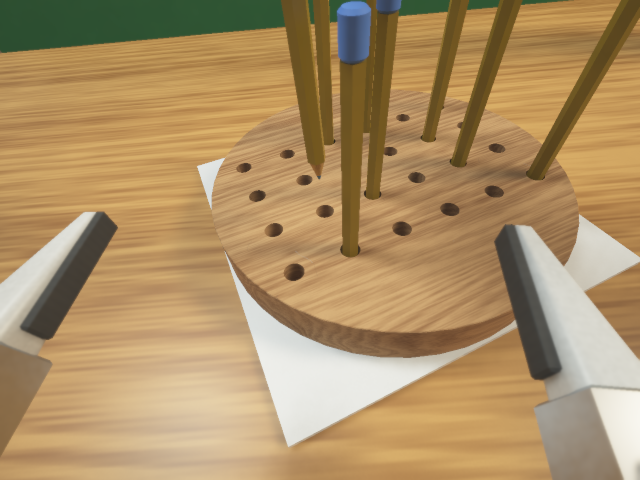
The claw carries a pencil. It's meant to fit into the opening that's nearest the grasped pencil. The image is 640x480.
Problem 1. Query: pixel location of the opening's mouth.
[325, 211]
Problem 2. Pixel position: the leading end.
[319, 179]
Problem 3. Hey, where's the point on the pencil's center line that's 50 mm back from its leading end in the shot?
[301, 53]
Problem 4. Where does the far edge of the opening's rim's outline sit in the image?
[324, 204]
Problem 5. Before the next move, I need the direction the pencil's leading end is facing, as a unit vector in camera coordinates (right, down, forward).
[0.11, 0.64, 0.76]
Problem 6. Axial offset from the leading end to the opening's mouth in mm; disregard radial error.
26 mm
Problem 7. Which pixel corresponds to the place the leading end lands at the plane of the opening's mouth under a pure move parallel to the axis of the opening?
[322, 219]
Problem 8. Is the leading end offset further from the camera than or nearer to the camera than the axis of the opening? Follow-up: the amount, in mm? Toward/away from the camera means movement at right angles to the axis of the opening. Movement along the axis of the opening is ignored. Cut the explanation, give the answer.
Nearer, 6 mm
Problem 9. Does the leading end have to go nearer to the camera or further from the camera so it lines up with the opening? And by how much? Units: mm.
Further, 6 mm
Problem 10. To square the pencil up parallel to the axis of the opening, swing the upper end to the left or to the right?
Right
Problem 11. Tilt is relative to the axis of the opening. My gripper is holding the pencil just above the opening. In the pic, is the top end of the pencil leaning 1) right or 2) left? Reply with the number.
2
